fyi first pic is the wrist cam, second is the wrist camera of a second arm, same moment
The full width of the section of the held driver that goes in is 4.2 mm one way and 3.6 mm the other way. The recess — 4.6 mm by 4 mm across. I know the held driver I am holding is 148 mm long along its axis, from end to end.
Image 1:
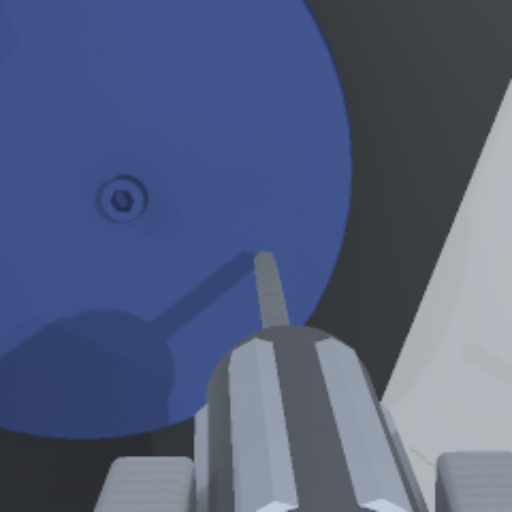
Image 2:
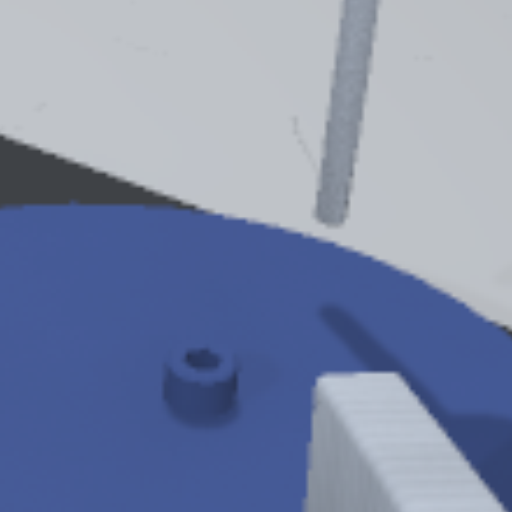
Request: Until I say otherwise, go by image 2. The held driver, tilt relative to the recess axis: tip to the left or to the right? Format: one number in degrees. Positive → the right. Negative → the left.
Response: -1
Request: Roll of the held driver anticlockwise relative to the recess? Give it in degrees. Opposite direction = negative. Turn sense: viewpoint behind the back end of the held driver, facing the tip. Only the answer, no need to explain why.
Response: -8
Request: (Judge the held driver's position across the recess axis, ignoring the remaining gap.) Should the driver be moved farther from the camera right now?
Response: No
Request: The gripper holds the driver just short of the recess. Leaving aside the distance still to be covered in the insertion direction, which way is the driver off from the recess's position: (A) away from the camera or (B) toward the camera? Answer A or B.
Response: A
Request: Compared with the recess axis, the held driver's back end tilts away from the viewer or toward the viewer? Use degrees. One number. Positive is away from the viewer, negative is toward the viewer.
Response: 6
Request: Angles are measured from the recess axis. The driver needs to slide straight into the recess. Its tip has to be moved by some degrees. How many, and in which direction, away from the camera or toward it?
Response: 6 degrees, away from the camera.
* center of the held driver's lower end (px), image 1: (264, 260)
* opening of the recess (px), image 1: (122, 201)
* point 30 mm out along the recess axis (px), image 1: (91, 232)
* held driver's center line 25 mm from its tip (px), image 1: (270, 292)
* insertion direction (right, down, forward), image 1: [-0.03, -0.36, 0.93]
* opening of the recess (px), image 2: (202, 359)
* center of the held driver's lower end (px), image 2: (329, 220)
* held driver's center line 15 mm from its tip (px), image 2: (346, 105)
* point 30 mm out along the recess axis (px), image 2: (225, 114)
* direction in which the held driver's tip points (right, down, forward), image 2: [-0.06, 0.87, 0.49]
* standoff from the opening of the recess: 5.7 mm
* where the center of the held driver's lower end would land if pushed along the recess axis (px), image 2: (324, 259)
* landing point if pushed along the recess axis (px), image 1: (266, 254)
